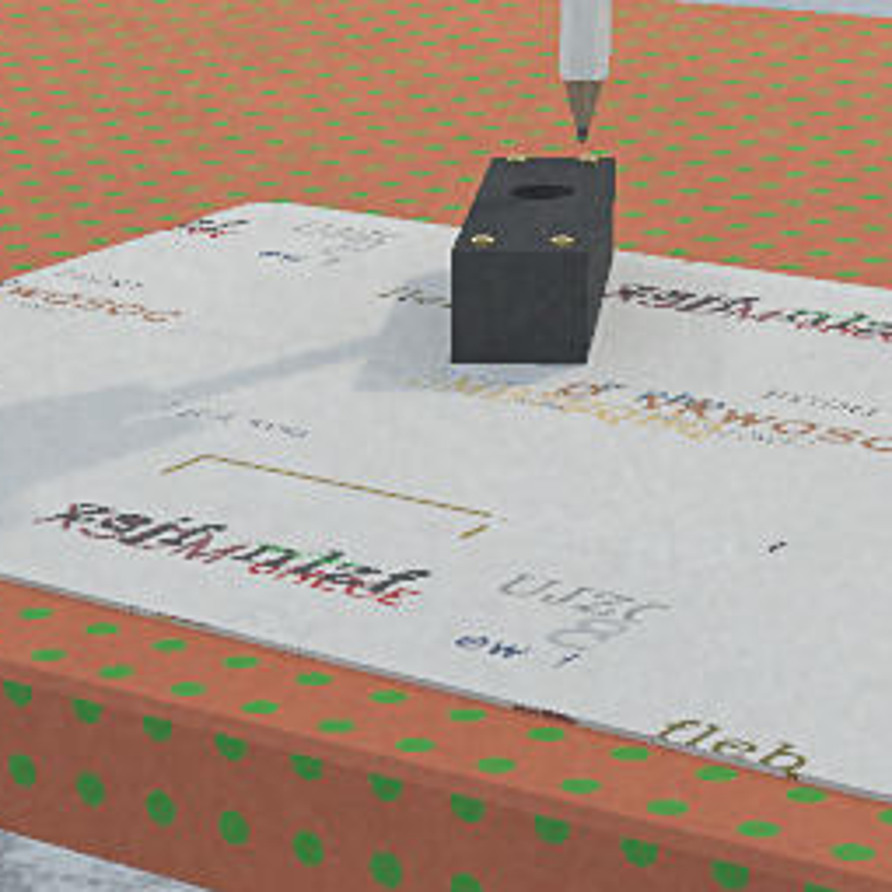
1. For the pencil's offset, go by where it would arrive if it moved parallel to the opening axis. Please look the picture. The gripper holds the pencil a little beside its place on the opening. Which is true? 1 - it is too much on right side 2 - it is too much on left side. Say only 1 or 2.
1
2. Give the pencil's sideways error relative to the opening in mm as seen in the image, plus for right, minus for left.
+8 mm
